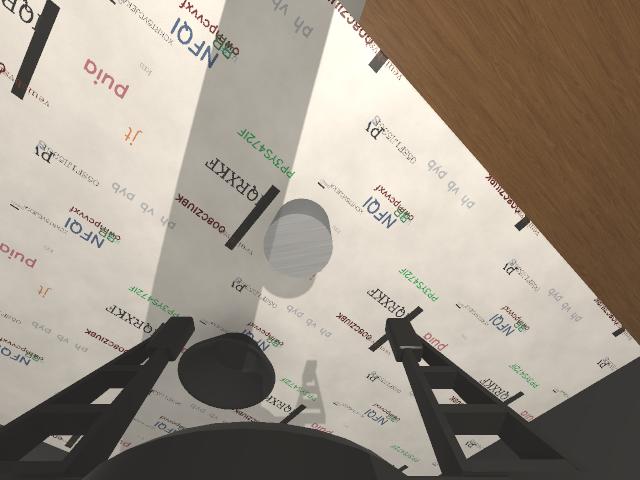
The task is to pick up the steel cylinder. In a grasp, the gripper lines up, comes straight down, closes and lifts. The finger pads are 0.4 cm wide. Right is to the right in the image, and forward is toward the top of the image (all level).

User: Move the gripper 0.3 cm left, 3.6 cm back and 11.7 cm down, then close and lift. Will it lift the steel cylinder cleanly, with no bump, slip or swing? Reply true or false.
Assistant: false
